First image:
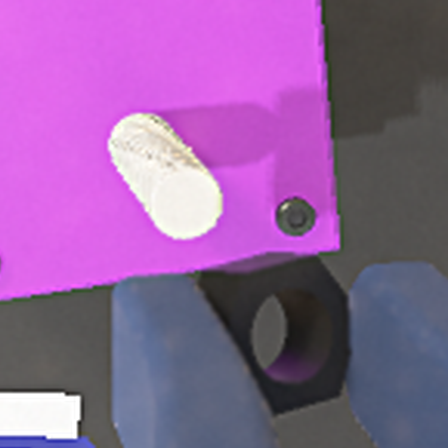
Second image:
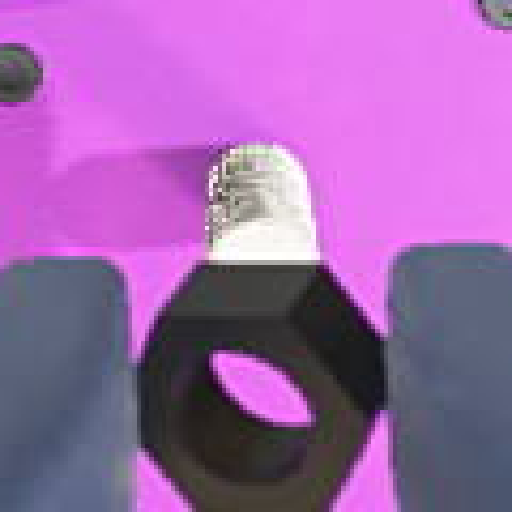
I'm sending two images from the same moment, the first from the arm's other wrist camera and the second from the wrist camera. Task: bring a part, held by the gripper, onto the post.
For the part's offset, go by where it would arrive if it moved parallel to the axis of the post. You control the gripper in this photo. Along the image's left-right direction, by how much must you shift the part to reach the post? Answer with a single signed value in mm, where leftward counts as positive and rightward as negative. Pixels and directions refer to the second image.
+0.7 mm
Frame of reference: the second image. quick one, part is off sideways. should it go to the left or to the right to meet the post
to the left
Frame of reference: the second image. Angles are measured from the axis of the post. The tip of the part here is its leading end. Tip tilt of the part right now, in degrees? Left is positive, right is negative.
-20.1°
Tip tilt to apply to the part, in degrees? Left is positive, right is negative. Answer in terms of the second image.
+20.1°
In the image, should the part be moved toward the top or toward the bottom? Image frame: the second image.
Bottom
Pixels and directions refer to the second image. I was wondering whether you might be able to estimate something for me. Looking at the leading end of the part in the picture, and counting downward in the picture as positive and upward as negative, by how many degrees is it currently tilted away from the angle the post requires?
-14.1°
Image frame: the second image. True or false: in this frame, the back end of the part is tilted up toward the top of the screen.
False
